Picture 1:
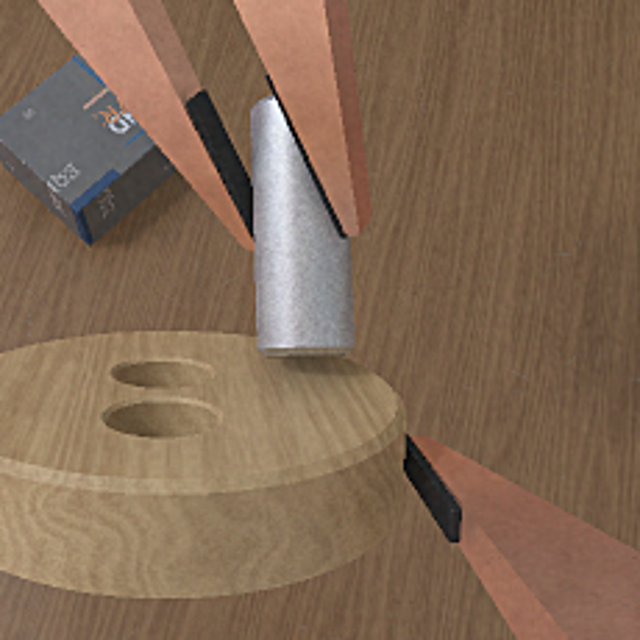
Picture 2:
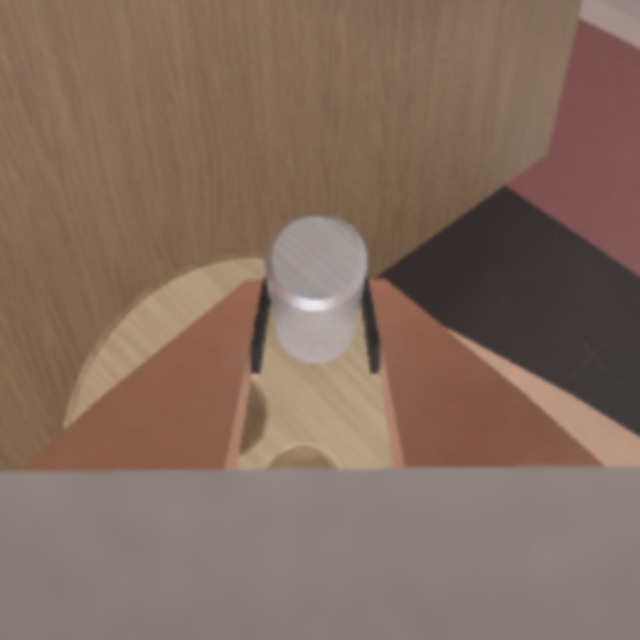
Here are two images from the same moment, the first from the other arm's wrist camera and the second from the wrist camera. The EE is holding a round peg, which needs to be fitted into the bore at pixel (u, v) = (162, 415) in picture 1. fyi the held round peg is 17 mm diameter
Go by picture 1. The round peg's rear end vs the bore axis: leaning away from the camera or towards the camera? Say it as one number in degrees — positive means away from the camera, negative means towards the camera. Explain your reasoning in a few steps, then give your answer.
If it were straight, the round peg would be seen about 74° from end-on
It's seen about 91° from end-on
Its rear end leans 91 - 74 = 17° away from the camera, so its tip points towards the camera
Answer: 17
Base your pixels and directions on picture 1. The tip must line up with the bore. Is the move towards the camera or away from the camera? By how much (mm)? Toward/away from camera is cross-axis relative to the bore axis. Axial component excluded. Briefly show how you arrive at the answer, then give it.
Picture 1: tip at [305, 356], bore at [162, 415]
Picture 2: tip at [315, 324], bore at [303, 490]
Let g be the gap along the axis, d the offset away from picture 1's camera, and s the offset to the right in picture 1
s ≈ 23.3 mm
In picture 1 it looks 10.3 mm out along the axis: 0.94 g + 0.34 d - 0.03 s = 10.3
In picture 2 it looks -15.3 mm out along the axis: 0.26 g - 0.93 d + 0.26 s = -15.3
Solving: g = 3.1 mm, d = 23.8 mm
Answer: 23.8 mm towards
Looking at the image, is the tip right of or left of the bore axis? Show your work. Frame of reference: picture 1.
Tip at [305, 356], bore at [162, 415]
Gap along the axis ≈ 3.1 mm
Pushed straight in, it lands at [305, 372]
Its miss has a component of 141.8 px right
Scale that way ≈ 6.09 px/mm
Offset = 141.8 / 6.09 = 23.3 mm
Answer: right
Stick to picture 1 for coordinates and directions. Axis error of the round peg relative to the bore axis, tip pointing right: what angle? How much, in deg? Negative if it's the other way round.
2
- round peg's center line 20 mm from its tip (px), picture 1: [302, 243]
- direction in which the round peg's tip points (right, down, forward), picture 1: [0.02, 0.99, -0.11]
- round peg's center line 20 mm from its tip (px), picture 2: [315, 299]
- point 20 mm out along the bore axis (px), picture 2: [327, 506]
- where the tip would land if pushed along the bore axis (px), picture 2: [312, 324]
